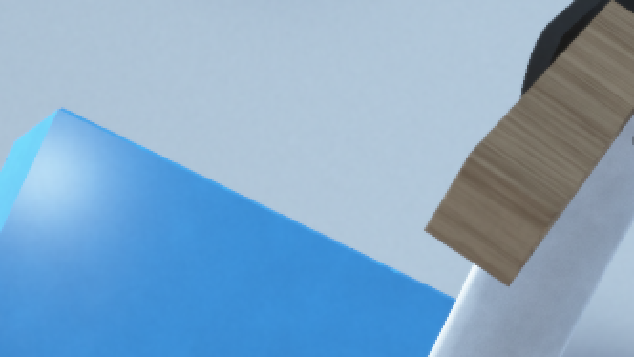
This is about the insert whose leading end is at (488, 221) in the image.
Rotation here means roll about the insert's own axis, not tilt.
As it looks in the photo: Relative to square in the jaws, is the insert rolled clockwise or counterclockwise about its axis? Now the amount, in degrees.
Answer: clockwise, 16°

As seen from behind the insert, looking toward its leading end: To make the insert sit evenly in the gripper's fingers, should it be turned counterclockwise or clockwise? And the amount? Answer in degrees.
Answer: clockwise, 16°

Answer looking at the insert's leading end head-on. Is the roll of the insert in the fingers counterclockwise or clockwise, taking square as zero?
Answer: clockwise
